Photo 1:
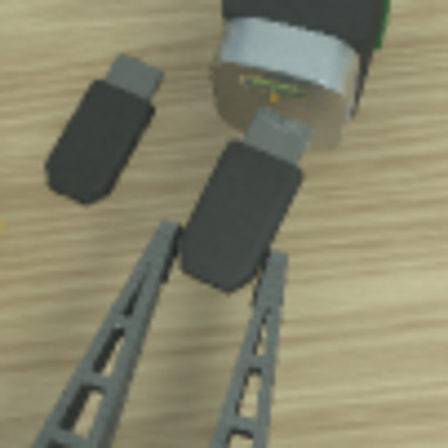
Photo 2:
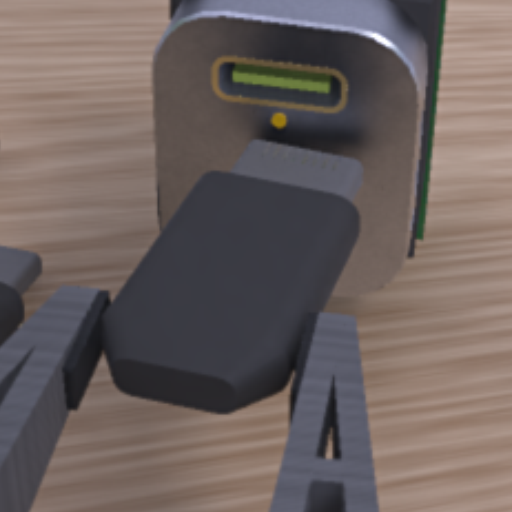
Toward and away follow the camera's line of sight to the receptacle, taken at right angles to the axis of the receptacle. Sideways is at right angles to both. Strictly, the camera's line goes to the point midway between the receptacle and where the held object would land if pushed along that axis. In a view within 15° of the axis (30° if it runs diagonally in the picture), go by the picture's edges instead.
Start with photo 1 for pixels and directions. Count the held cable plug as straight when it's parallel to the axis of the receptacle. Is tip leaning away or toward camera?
toward
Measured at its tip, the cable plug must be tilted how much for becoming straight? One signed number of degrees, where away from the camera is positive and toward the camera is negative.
+4°
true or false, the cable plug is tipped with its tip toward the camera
true
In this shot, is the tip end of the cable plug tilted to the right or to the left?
It's tilted to the right.
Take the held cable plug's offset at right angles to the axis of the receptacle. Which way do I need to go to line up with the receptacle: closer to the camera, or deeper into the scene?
Closer to the camera.
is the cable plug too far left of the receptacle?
no
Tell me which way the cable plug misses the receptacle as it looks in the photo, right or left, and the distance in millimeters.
Right, 6 millimeters
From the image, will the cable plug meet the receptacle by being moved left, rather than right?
Yes
